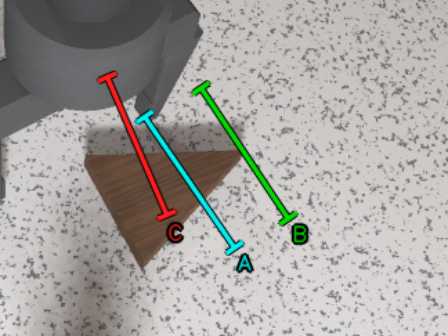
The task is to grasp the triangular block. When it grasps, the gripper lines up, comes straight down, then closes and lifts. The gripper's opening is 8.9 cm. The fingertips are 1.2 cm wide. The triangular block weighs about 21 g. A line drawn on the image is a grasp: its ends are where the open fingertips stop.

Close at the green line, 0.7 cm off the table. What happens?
It's held firmly, and lifts cleanly.
